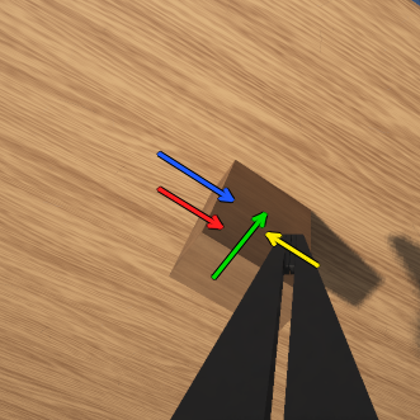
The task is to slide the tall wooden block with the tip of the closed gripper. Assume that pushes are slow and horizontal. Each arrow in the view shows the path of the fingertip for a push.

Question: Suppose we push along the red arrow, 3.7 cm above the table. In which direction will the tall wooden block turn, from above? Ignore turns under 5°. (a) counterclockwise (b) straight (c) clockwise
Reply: a
